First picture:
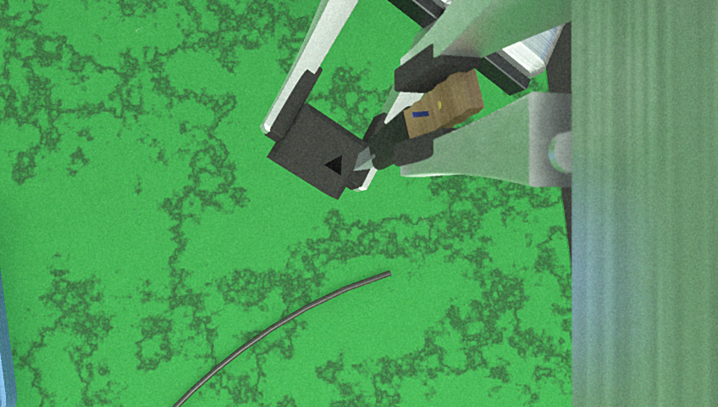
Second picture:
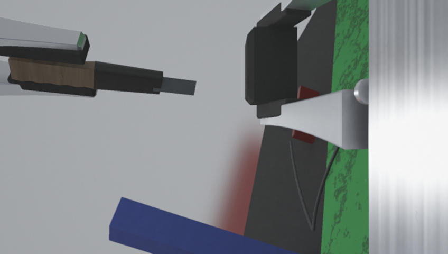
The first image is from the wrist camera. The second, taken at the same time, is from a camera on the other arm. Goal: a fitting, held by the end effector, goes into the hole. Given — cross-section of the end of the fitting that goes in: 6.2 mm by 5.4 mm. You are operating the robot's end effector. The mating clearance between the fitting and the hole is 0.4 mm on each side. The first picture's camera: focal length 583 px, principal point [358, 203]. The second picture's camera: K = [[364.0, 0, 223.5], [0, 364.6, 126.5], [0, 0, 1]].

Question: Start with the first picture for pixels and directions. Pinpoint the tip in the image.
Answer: [360, 164]
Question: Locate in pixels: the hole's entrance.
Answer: [335, 165]
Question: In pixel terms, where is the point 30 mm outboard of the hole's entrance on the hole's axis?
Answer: [360, 171]
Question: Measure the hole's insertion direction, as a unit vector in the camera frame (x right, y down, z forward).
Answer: [-0.29, -0.12, 0.95]
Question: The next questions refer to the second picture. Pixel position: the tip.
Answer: [194, 87]
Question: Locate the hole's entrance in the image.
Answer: [245, 83]
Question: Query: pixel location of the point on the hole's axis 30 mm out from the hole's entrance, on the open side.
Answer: [174, 83]
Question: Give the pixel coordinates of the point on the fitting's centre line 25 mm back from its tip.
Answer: [132, 79]
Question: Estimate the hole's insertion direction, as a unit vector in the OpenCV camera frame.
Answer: [1.00, 0.00, -0.01]
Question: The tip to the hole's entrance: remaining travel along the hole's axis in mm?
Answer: 21.2 mm
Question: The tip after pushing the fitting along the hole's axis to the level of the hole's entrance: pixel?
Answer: [246, 87]
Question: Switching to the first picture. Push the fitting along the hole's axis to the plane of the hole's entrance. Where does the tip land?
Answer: [343, 161]
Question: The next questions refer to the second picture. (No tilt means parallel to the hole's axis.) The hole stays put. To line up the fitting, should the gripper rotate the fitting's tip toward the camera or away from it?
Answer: Rotate the tip 18° toward the camera.
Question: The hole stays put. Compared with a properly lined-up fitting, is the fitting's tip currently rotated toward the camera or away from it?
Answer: The tip is rotated 18° away from the camera.
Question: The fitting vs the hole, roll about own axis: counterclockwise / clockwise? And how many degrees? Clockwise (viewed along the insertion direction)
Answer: 39° counterclockwise
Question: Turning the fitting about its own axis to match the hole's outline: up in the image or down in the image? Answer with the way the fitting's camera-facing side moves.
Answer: Down
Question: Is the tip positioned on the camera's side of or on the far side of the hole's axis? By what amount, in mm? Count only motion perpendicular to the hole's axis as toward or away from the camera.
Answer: 2.9 mm to the camera's side
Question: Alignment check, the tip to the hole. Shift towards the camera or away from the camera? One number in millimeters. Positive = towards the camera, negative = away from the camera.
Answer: -2.9
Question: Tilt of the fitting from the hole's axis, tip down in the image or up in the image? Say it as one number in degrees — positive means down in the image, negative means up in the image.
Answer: 7
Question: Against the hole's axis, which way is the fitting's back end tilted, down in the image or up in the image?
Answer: Up
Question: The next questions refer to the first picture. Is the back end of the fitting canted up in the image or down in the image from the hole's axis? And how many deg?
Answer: 19° up
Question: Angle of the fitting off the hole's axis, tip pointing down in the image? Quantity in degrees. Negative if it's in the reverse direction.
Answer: 19
